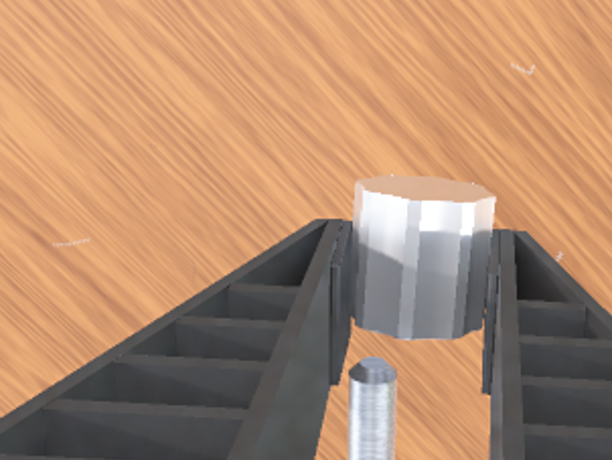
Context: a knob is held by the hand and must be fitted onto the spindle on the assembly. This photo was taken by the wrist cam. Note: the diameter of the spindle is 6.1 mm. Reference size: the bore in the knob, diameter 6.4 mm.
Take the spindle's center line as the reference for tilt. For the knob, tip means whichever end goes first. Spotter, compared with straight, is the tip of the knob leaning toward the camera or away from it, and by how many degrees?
Toward the camera, 9°

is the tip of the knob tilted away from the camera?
no

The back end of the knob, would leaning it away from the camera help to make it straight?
No

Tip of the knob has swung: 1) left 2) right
1

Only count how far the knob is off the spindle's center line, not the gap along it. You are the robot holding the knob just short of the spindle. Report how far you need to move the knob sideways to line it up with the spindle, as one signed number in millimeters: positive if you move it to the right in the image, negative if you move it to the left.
-5.1 mm

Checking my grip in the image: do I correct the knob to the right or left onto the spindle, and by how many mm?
Left, 5.1 mm

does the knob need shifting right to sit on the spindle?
no

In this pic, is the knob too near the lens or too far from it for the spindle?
Too far

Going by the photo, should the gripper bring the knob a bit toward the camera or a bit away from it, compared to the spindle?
A bit toward the camera, 5.9 mm.

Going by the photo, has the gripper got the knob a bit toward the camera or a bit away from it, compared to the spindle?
A bit away from the camera, 5.9 mm.
